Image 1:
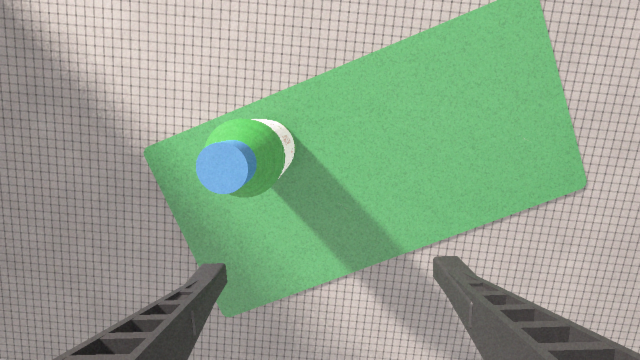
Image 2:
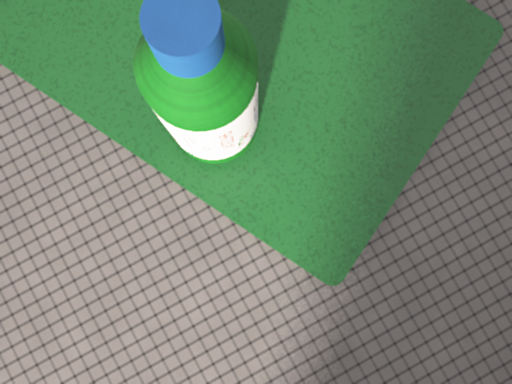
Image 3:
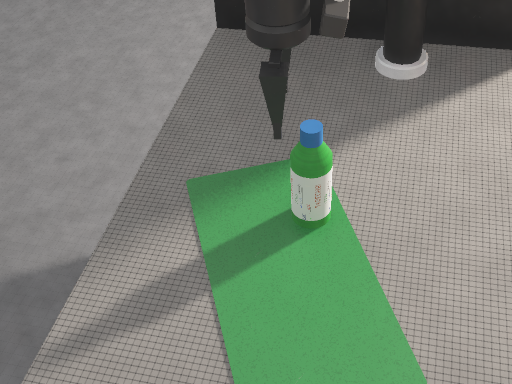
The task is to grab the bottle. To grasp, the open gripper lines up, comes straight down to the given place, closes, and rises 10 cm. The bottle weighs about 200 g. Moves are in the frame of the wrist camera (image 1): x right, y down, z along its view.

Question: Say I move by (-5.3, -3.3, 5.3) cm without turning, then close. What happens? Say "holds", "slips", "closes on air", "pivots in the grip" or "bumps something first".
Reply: closes on air

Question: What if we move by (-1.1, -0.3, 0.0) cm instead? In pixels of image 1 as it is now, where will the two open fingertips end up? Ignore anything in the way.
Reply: (195, 265) and (401, 258)

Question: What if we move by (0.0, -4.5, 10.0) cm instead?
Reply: (269, 164) and (380, 160)

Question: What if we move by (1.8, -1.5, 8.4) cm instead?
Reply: (294, 211) and (414, 207)
